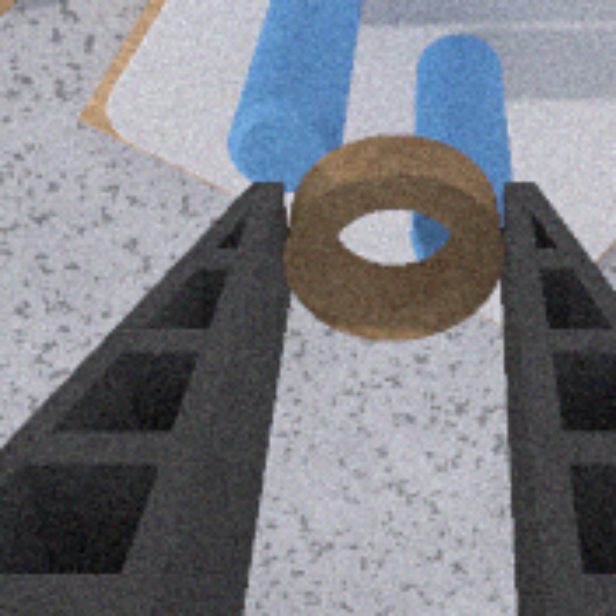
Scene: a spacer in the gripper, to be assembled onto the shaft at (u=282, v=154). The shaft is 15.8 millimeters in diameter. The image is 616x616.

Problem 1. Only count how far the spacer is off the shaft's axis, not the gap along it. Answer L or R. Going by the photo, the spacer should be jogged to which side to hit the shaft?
L

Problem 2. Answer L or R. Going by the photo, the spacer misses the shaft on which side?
R

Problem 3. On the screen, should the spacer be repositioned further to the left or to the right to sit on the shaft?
It should be repositioned further to the left.

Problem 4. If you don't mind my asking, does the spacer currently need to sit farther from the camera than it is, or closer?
closer

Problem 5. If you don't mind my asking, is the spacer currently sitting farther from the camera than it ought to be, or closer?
farther
